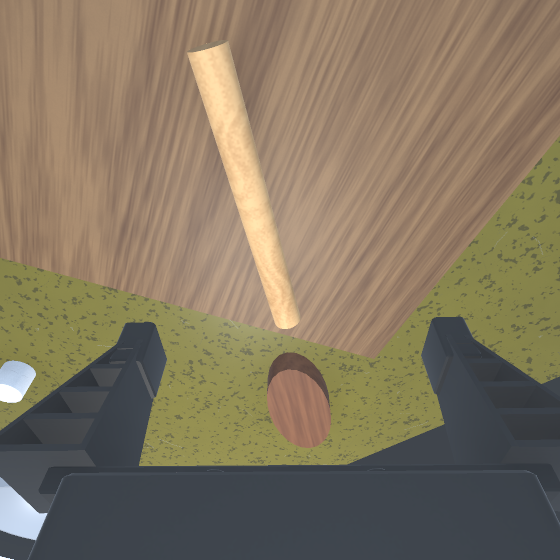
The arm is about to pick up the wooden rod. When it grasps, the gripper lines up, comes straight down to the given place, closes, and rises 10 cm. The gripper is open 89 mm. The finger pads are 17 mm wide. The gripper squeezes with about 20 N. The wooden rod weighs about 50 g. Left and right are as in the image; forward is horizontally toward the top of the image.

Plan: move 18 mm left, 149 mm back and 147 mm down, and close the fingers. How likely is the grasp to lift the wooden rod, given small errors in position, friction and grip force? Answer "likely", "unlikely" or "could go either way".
unlikely
